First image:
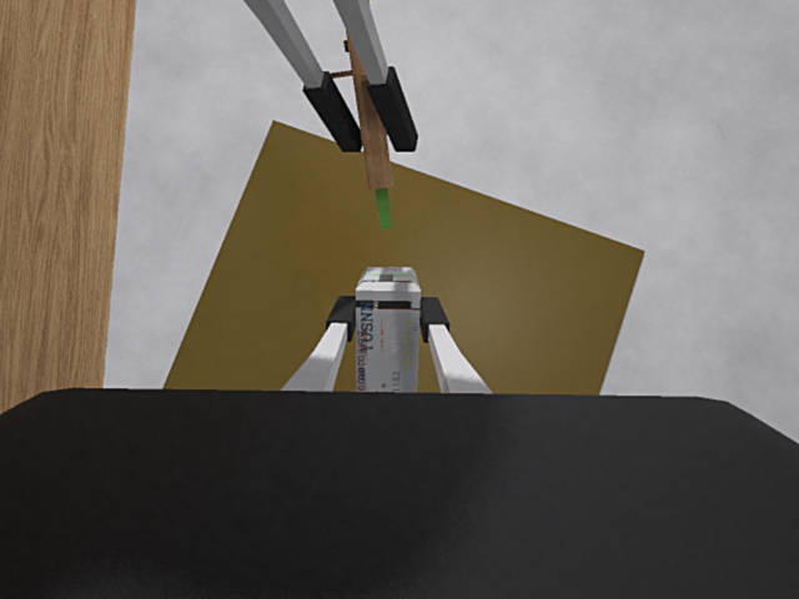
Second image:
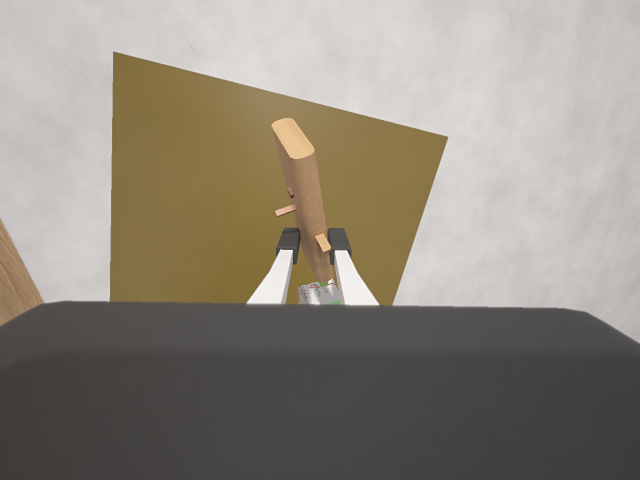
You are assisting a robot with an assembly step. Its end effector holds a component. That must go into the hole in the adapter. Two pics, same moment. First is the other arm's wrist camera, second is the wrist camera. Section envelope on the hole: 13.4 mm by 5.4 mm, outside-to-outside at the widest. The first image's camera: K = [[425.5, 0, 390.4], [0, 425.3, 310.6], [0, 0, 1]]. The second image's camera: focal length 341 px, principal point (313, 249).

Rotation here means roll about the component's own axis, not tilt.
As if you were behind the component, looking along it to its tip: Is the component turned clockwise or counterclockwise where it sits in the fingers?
Counterclockwise
